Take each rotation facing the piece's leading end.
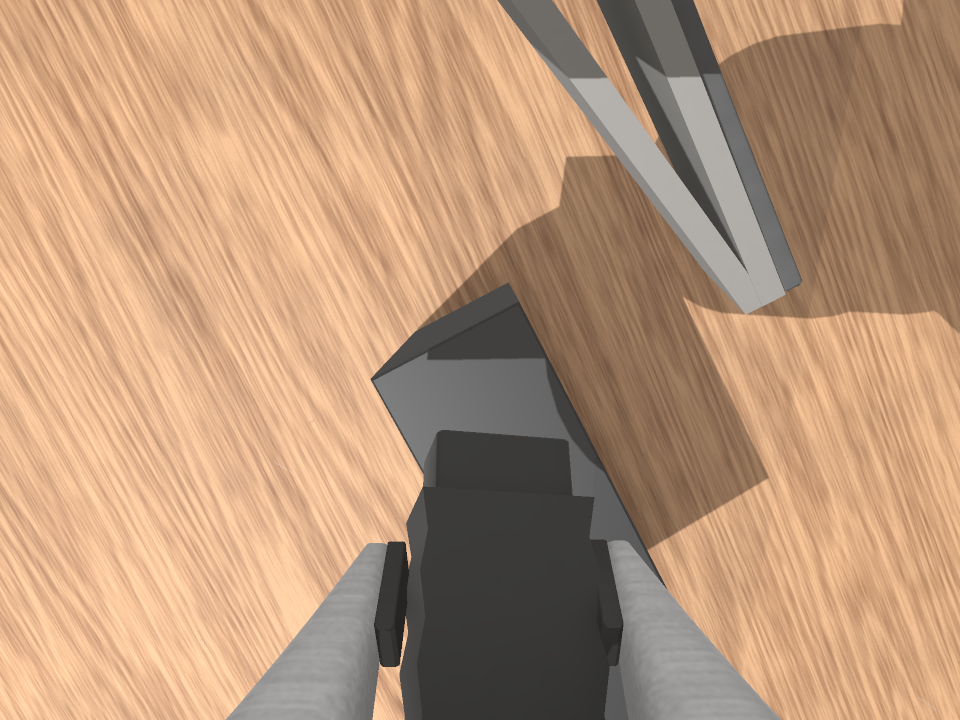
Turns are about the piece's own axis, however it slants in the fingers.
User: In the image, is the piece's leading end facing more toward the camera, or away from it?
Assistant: away
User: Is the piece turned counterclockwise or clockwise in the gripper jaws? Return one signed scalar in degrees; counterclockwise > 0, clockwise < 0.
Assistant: +14
